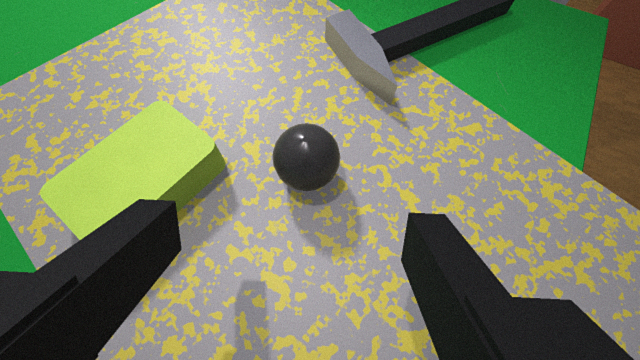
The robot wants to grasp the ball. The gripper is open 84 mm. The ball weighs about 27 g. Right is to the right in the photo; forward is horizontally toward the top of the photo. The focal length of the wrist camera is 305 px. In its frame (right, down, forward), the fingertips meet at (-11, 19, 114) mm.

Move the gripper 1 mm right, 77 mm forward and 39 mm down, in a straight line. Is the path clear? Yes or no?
Yes

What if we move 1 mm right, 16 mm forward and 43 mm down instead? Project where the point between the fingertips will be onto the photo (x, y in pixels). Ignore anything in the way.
(300, 221)

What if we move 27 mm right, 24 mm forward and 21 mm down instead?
(354, 193)
